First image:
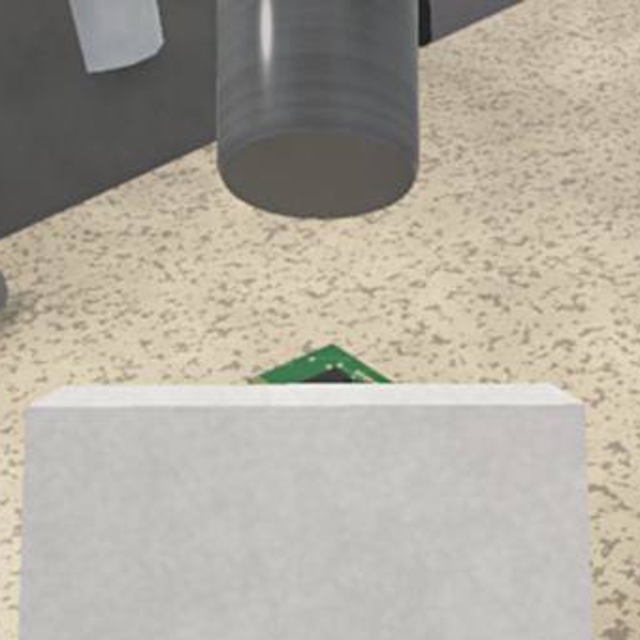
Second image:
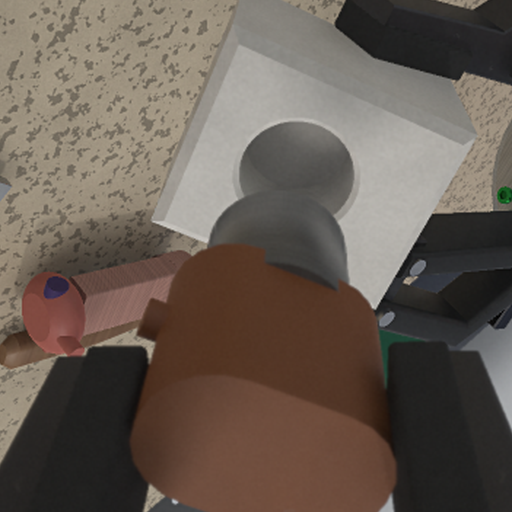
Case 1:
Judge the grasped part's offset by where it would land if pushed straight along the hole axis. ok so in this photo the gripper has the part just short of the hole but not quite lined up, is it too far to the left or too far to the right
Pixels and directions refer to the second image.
too far to the left
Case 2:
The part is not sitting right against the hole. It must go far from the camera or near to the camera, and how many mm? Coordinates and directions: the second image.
Far from the camera, by 1 mm.
